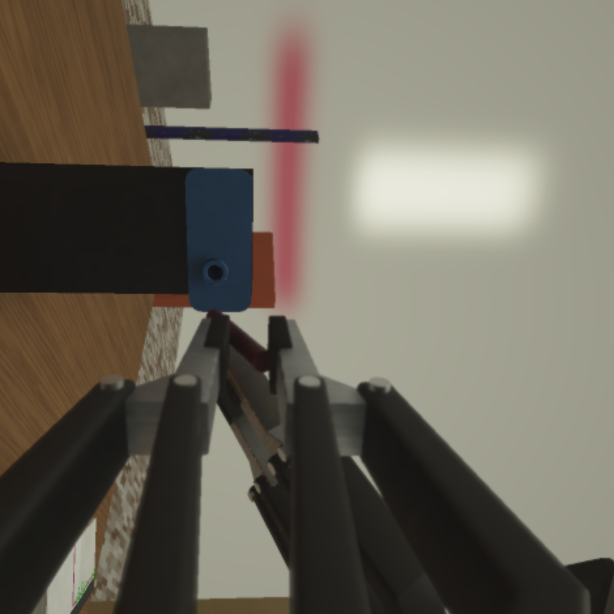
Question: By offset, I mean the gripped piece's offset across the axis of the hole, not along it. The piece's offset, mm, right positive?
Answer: 3.1 mm
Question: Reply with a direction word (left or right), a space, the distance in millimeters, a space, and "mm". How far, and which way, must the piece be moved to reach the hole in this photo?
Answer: left 3.1 mm
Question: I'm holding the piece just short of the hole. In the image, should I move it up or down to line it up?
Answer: up
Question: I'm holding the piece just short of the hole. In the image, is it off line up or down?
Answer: down
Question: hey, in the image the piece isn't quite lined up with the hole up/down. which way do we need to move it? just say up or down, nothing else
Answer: up
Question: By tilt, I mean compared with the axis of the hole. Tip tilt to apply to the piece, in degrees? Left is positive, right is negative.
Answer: -21.5°
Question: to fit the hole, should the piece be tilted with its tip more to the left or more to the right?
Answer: right
